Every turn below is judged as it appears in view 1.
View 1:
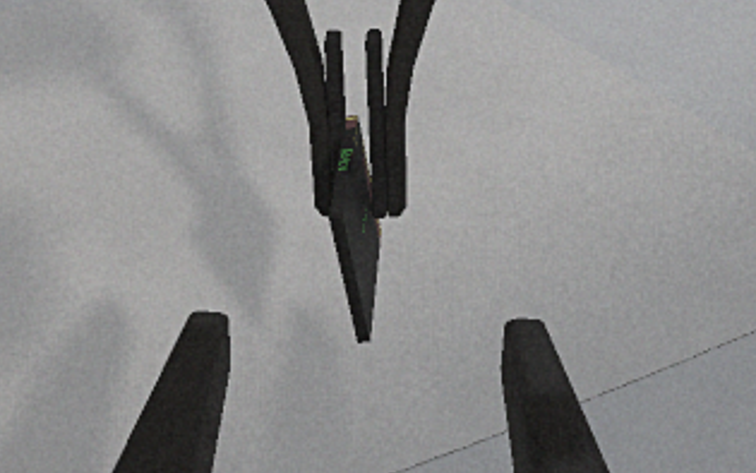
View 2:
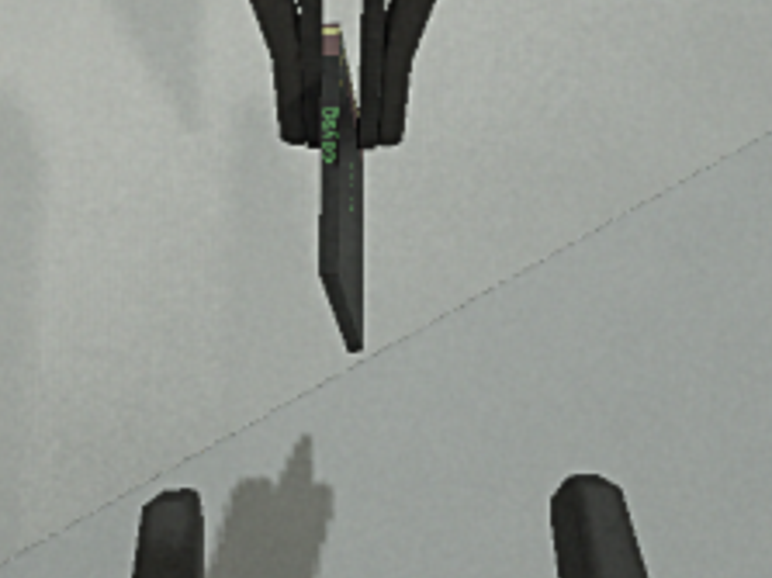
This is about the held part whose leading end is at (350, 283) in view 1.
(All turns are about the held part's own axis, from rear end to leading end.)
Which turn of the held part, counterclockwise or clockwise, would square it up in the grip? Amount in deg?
clockwise, 8 degrees

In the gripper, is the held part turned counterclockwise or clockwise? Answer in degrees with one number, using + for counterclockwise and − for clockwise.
8
